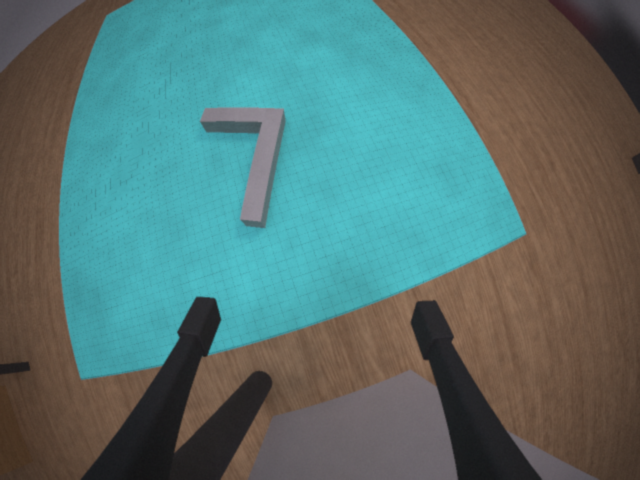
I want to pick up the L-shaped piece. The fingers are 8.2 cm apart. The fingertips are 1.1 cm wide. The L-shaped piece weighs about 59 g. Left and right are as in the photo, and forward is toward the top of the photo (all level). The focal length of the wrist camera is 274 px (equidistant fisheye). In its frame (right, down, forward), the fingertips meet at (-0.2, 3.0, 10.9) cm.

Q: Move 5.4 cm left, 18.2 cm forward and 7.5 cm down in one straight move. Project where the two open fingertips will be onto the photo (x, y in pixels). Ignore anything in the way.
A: (215, 99) and (302, 94)

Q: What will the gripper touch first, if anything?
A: Nothing
